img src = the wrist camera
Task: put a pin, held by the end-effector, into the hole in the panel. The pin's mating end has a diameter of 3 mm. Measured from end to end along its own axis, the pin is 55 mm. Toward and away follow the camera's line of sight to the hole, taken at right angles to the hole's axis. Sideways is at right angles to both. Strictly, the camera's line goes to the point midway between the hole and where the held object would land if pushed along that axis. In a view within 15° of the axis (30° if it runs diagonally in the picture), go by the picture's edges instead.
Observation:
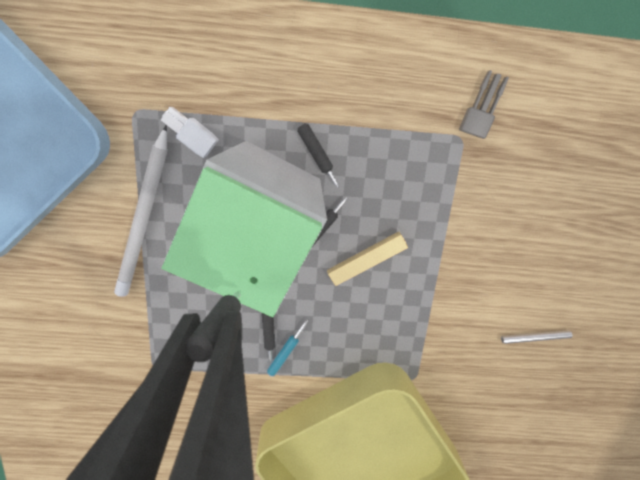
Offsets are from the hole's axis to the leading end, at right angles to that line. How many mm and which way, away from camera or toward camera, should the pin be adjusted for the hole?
6 mm toward the camera.
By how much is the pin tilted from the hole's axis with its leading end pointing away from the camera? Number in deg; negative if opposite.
2
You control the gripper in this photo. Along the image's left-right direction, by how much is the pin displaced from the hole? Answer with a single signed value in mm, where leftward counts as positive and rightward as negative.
+4 mm
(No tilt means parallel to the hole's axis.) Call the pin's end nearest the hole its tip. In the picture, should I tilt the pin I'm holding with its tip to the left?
Yes
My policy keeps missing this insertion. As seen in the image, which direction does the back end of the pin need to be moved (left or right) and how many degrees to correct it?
Right, 7 degrees
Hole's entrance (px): [253, 280]
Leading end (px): [240, 290]
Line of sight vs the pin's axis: 28°
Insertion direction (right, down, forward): [-0.03, -0.33, 0.94]
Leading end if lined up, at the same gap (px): [252, 283]
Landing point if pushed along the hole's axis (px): [241, 287]
